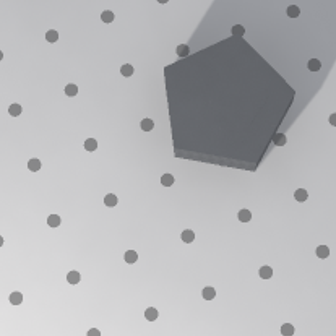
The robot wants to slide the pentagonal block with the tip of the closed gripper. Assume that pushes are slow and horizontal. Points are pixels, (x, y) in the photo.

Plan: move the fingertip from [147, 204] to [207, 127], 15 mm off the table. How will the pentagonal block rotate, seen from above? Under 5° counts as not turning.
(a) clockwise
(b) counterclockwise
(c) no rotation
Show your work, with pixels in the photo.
In the photo, it goes mostly up.
The center of mass is at [225, 105].
The push's line passes through the center of mass.
Pushing up, through the center of mass, slides it with almost no turn.
Answer: c
